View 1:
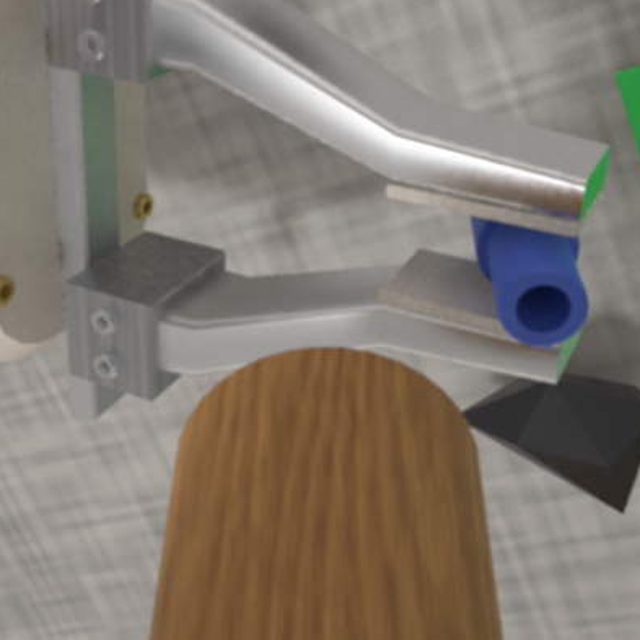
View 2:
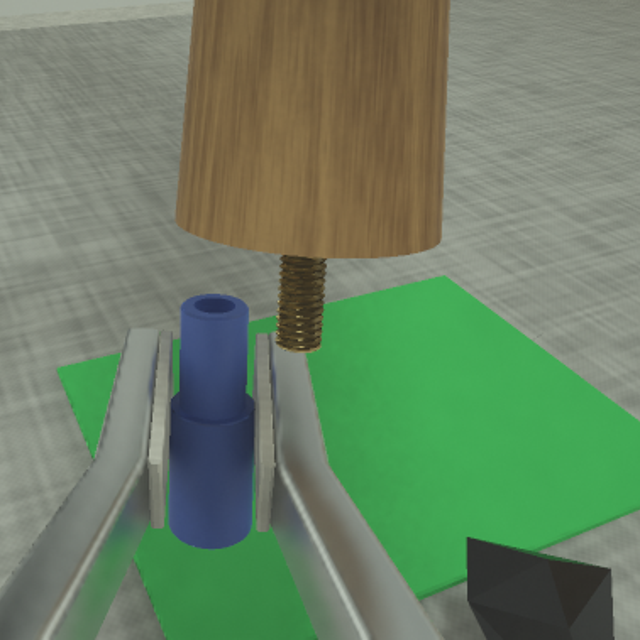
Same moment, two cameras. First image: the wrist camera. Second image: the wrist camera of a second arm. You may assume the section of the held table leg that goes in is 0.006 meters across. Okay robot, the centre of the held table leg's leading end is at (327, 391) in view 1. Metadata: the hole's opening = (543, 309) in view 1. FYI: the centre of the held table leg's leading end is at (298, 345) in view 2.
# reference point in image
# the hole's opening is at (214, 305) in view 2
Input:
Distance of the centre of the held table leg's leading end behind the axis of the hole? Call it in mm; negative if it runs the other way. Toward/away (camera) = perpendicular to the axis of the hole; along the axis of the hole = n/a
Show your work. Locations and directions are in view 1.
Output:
View 1: tip at (327, 391), hole at (543, 309)
View 2: tip at (298, 345), hole at (214, 305)
Let g be the gap along the axis, d the offset away from view 1's camera, and s the offset to the right in view 1
s ≈ -26.4 mm
In view 1 it looks 3.7 mm out along the axis: 0.49 g + 0.85 d + 0.18 s = 3.7
In view 2 it looks -4.7 mm out along the axis: 0.93 g + 0.05 d + 0.36 s = -4.7
Solving: g = 4.8 mm, d = 7.2 mm
Answer: 7.2
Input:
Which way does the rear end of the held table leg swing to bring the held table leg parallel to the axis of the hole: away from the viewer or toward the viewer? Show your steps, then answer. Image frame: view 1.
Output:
If it were straight, the held table leg would be seen about 33° from end-on
It's seen about 35° from end-on
Its rear end leans 35 - 33 = 2° away from the viewer, so its tip points toward the viewer
Answer: toward
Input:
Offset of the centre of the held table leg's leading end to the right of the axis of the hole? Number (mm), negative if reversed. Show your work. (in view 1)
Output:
Tip at (327, 391), hole at (543, 309)
Gap along the axis ≈ 4.9 mm
Pushed straight in, it lands at (329, 369)
Its miss has a component of 216.5 px to the left
Scale that way ≈ 8.21 px/mm
Offset = 216.5 / 8.21 = 26.4 mm
Answer: -26.4
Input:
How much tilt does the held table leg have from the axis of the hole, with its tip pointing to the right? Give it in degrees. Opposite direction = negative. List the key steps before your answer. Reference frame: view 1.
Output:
Tip at (327, 391)
30 mm back along its center line: (326, 575)
If it were straight, that would be at (307, 567)
The difference has a component of 18.1 px to the right
At about 10.5 px/mm, that's 18.1 / 10.5 = 1.7 mm
Its rear end leans asin(1.7 / 30) = 3° that way, so its tip points to the left
Answer: -3
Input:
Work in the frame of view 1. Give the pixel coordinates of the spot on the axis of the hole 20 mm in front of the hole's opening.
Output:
(568, 403)
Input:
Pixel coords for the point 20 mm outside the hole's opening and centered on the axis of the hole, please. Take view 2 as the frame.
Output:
(217, 182)
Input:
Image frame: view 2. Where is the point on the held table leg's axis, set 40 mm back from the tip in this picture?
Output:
(317, 27)
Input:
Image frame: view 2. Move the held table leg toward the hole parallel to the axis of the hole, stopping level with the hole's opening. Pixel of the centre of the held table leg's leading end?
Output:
(296, 381)
